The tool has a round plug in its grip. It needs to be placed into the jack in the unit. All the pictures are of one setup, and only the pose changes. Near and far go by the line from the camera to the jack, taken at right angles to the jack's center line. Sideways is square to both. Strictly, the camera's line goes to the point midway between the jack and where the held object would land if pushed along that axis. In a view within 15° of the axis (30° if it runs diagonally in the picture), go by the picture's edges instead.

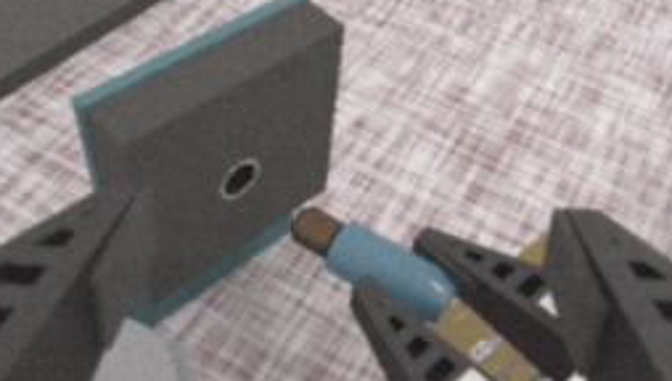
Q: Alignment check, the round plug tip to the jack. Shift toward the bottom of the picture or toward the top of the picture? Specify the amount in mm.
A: Down, 2.6 mm
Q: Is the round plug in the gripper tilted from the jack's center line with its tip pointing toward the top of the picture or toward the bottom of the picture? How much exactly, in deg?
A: Down, 11 degrees
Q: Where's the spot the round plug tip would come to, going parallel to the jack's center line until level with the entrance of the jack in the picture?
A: (245, 172)

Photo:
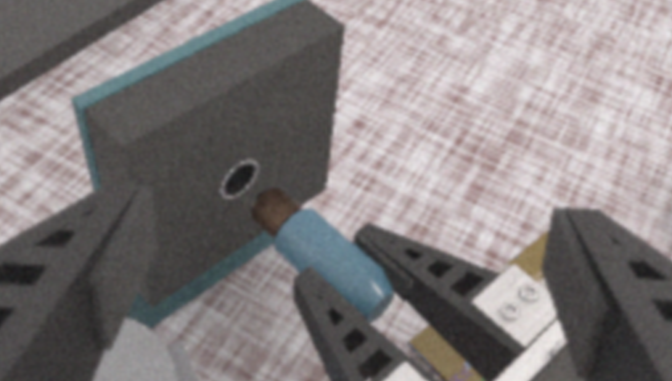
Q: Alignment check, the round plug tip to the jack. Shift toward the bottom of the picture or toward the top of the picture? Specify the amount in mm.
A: 0.0 mm
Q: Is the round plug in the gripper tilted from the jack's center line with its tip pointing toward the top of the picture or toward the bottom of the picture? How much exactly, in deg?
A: 0 degrees
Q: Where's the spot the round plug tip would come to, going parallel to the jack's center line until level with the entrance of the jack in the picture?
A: (239, 179)

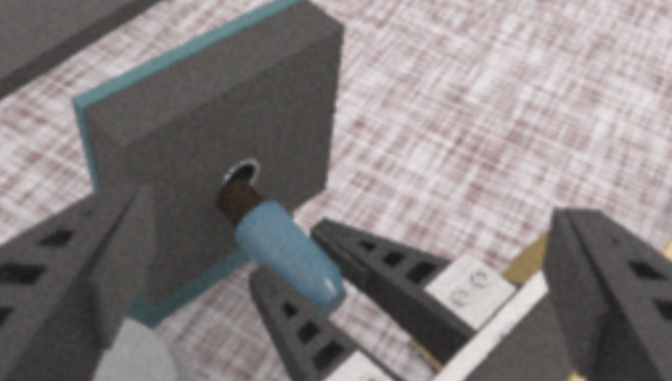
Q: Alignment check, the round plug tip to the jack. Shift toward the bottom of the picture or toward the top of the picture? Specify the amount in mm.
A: Up, 4.6 mm
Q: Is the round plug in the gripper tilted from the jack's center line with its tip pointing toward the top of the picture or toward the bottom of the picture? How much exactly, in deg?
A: Up, 4 degrees
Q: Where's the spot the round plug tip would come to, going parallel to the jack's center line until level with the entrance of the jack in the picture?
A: (228, 190)

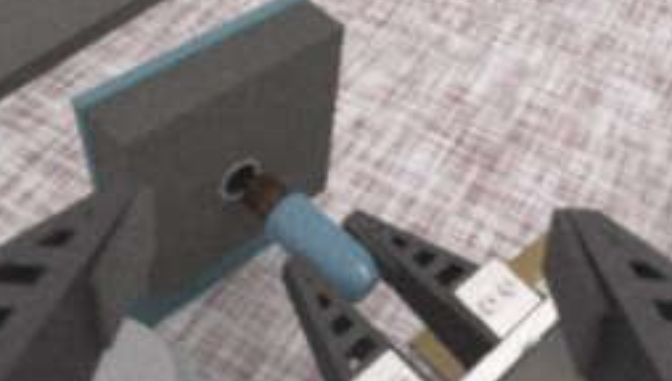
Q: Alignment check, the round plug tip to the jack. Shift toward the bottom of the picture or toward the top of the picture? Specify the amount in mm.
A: Down, 1.3 mm
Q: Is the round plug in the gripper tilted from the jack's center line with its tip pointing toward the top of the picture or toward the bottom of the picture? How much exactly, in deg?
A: 0 degrees
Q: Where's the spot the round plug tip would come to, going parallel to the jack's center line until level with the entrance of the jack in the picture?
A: (246, 179)

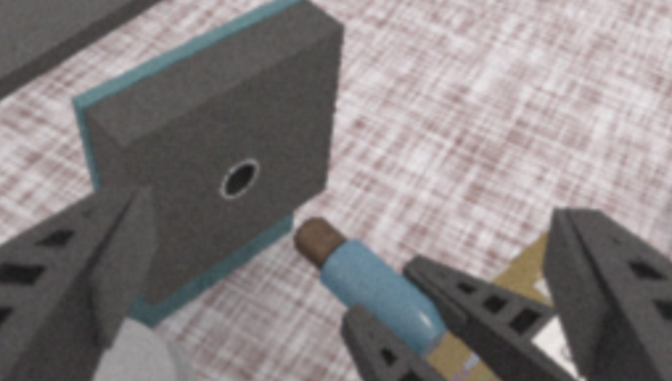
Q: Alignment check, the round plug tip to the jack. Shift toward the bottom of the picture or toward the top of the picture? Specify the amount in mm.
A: Down, 2.0 mm
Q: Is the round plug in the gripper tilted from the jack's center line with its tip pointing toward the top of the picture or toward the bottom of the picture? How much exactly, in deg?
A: 0 degrees
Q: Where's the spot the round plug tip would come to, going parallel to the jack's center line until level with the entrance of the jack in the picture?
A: (242, 172)

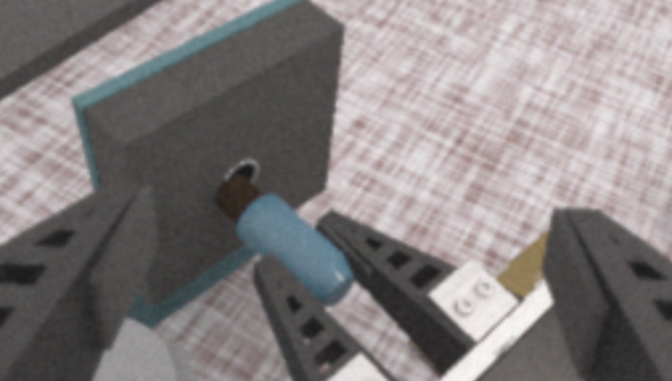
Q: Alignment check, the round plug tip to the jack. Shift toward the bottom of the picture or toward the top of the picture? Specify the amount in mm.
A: Up, 4.3 mm
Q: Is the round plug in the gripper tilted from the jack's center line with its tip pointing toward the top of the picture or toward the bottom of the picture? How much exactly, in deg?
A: 0 degrees
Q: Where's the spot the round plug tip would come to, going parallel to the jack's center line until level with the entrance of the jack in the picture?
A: (226, 187)

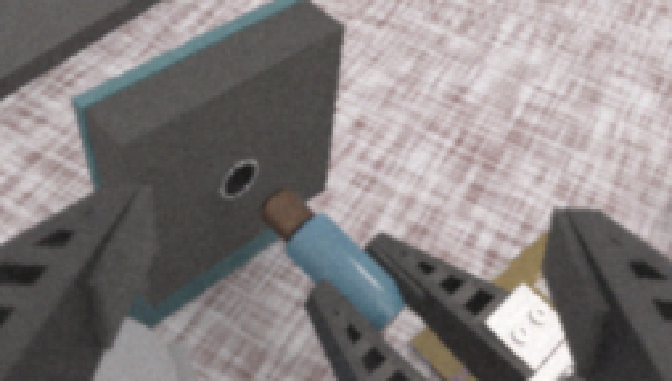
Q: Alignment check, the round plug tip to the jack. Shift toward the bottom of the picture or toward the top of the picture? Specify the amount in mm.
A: Down, 1.9 mm
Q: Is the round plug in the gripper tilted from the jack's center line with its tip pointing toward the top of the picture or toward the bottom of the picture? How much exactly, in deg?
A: Up, 3 degrees
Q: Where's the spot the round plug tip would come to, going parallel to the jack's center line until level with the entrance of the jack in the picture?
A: (239, 169)
